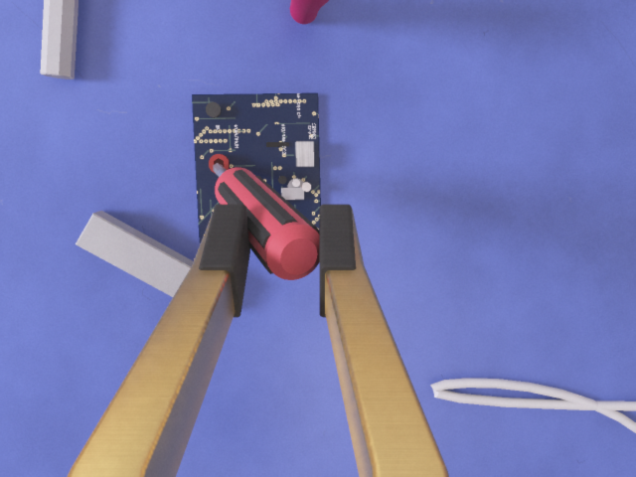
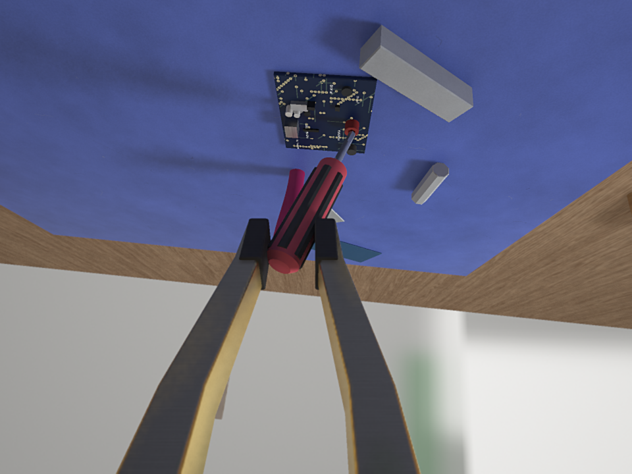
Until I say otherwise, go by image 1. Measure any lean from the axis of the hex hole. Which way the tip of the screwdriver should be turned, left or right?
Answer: It should be turned to the right.
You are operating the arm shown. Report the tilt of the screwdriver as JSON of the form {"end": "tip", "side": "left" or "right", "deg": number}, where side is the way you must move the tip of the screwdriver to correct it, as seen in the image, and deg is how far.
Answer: {"end": "tip", "side": "right", "deg": 16}
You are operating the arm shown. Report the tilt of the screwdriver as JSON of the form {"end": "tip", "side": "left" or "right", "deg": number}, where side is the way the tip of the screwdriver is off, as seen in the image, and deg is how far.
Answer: {"end": "tip", "side": "left", "deg": 16}
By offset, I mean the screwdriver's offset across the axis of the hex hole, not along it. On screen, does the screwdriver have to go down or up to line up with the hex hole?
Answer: Up
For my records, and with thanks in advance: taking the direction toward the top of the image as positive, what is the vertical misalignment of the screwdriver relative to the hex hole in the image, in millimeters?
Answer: -1.5 mm
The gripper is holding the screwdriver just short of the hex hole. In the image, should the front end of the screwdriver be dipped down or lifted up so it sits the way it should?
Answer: down
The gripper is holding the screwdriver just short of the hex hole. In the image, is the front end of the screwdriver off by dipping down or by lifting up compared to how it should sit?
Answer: up
